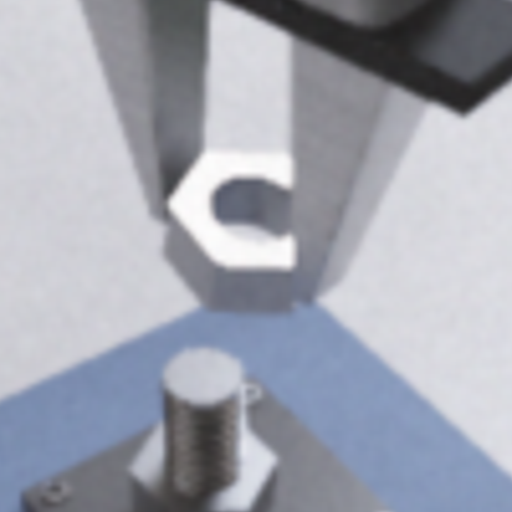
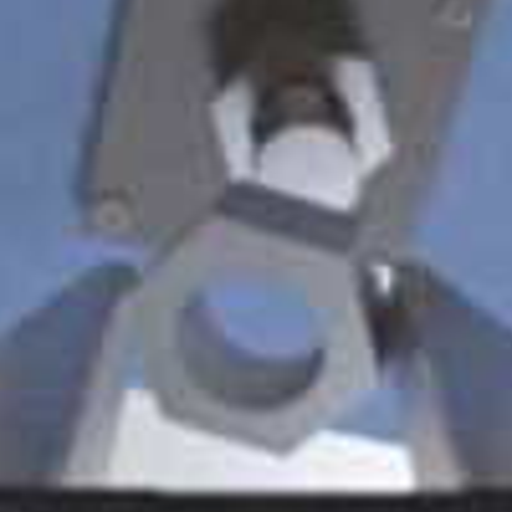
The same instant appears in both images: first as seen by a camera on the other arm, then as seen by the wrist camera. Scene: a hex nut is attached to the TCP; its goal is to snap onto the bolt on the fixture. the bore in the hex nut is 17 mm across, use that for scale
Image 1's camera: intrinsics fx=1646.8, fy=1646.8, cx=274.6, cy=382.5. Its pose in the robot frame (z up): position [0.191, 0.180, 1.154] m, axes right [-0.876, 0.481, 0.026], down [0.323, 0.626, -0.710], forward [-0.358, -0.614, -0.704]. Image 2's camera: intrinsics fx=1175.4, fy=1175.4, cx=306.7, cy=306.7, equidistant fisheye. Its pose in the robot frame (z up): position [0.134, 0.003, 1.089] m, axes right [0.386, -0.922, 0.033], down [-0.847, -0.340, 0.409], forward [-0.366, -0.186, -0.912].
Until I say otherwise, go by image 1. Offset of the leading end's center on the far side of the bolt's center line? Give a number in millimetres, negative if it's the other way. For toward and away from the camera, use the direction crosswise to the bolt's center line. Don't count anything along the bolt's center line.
1
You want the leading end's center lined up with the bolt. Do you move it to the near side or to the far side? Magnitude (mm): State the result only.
Near side, 1 mm
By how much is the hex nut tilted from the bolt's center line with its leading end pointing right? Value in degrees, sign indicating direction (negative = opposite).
-8.5
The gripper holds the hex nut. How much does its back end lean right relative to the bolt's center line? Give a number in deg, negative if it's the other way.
8.5
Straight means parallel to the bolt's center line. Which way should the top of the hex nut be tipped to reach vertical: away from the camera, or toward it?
away
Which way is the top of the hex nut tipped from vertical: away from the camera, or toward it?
toward
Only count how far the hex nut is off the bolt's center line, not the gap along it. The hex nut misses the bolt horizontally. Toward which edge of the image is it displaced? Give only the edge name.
right
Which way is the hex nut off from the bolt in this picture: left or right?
right
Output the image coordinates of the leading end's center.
[242, 259]
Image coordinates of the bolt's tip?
[202, 375]
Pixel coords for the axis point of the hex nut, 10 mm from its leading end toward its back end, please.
[251, 222]
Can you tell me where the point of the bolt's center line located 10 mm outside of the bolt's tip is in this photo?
[202, 336]
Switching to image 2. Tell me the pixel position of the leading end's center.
[273, 294]
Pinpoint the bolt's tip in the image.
[307, 177]
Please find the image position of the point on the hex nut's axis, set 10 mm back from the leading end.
[256, 329]
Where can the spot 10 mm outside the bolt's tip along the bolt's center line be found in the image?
[310, 200]
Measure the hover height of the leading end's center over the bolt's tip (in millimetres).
28 mm
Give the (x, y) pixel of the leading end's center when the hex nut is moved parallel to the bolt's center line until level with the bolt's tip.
[272, 214]
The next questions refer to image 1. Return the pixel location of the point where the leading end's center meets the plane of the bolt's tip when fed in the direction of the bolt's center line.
[240, 371]
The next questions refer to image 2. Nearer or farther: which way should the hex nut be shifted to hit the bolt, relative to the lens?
Nearer
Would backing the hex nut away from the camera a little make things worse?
Yes
